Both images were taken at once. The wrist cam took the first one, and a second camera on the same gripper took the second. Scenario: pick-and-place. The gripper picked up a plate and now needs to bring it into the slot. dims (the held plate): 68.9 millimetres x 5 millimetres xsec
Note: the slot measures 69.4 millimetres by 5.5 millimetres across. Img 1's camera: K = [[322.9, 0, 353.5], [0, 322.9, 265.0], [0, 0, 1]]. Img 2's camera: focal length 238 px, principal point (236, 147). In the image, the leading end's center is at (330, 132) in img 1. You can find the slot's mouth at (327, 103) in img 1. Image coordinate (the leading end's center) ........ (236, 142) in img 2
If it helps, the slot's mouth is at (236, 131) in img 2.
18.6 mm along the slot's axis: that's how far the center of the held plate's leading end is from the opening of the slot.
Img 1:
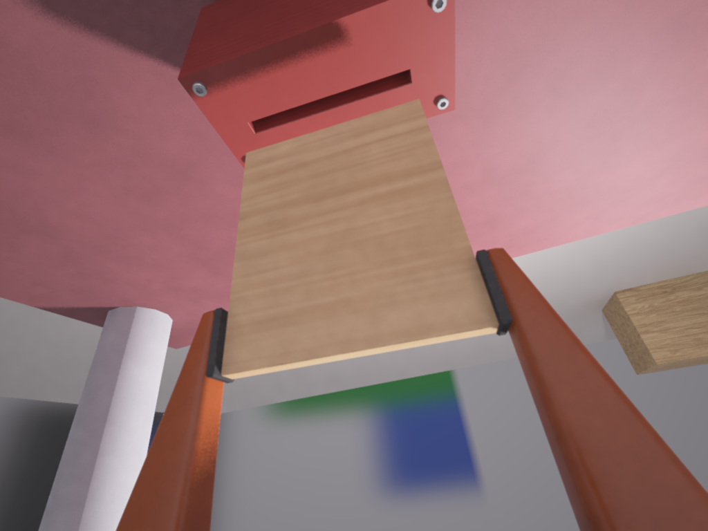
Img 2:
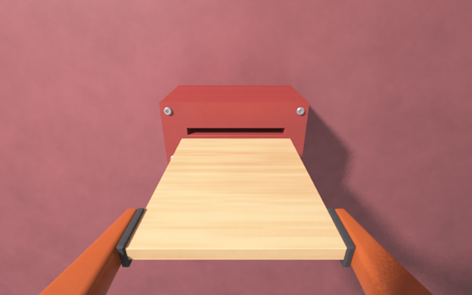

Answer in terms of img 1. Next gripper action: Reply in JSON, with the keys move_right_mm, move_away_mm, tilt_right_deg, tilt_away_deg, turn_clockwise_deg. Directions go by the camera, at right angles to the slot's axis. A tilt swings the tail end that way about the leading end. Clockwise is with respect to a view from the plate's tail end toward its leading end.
{"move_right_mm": -0.1, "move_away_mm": -0.2, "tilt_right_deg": 0, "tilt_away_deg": 0, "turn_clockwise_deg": 0}
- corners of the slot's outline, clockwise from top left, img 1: (248, 122), (409, 69), (411, 83), (255, 133)
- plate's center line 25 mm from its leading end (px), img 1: (335, 178)
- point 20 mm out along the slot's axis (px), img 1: (330, 134)
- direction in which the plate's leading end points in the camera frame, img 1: [-0.10, -0.85, 0.52]
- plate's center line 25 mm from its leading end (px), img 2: (236, 160)
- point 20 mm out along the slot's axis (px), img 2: (236, 143)
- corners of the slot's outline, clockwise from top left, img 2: (187, 128), (285, 128), (284, 135), (187, 135)
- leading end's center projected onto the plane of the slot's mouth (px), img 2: (236, 131)
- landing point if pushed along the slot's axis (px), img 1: (327, 103)
